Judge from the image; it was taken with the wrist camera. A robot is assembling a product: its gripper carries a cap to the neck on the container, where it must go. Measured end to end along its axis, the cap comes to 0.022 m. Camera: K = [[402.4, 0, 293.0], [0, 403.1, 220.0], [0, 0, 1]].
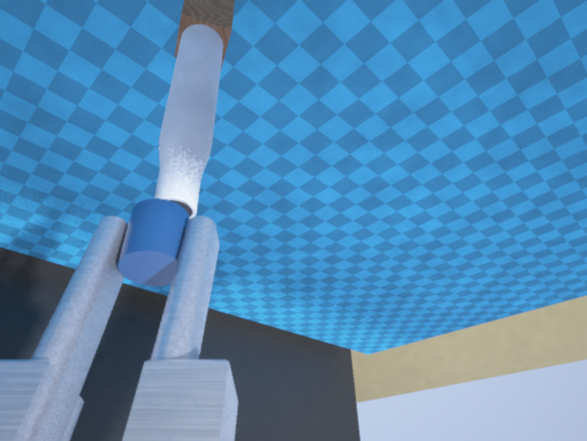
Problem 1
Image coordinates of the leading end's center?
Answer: x=161, y=217
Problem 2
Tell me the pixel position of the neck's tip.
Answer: x=174, y=210
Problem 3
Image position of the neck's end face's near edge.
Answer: x=177, y=198
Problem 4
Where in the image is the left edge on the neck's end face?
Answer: x=152, y=206
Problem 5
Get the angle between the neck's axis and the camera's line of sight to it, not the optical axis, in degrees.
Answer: 56°
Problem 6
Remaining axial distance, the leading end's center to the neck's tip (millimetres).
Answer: 3.5 mm
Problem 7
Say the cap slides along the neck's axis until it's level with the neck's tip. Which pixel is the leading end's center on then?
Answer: x=162, y=209
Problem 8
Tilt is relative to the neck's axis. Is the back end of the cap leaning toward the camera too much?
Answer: Yes
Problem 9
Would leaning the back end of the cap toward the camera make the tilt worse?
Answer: Yes
